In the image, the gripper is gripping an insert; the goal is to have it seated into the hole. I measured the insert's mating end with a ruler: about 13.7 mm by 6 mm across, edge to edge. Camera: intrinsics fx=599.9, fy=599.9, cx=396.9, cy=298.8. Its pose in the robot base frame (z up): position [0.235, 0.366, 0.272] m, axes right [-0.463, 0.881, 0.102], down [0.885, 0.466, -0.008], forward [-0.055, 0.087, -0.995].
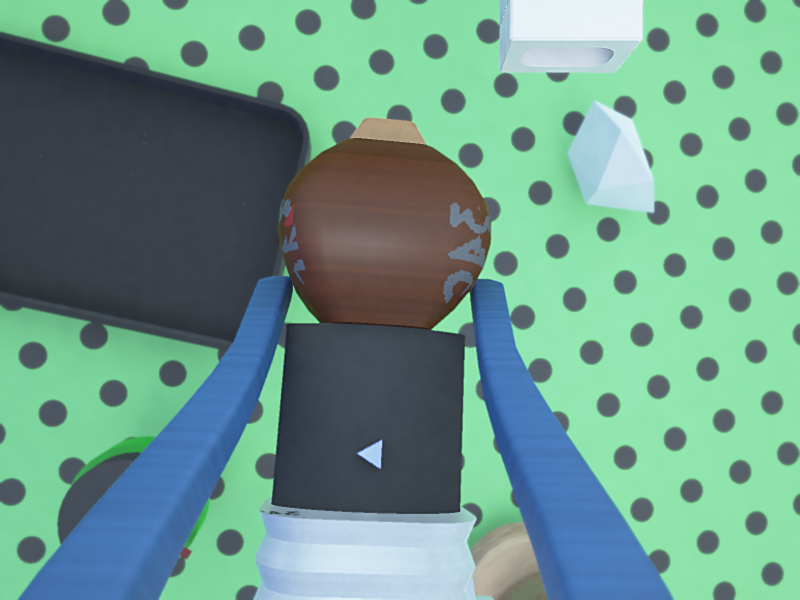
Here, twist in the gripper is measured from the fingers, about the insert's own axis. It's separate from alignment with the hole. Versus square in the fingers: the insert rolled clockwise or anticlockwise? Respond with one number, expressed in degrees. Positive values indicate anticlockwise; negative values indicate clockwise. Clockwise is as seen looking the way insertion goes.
-7.3

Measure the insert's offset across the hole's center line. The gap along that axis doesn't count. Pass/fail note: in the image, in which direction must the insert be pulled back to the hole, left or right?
Right

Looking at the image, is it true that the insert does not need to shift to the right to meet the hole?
No

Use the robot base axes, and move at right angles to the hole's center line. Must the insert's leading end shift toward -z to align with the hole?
no

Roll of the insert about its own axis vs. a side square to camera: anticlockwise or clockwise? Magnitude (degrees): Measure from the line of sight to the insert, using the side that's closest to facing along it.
clockwise, 3.5 degrees

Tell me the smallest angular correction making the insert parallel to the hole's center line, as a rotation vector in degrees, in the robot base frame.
[-4, 9, 3]

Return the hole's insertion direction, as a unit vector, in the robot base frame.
[-0.89, -0.45, -0.01]

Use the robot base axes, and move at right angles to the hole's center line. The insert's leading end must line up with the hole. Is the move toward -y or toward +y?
+y

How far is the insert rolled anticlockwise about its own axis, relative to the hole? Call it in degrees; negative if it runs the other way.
-7.2

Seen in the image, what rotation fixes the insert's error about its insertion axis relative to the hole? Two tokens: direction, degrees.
anticlockwise 7.2

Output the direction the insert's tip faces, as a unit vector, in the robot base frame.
[-0.90, -0.39, -0.18]

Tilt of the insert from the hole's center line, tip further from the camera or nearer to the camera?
further
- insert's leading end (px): [389, 124]
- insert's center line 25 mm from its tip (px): [381, 262]
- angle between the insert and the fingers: 43.7 degrees
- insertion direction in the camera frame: [0.01, -1.00, 0.02]
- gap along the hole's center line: 11.1 mm
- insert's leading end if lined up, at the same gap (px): [565, 122]
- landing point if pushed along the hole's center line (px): [390, 61]
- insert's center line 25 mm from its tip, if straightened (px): [387, 267]
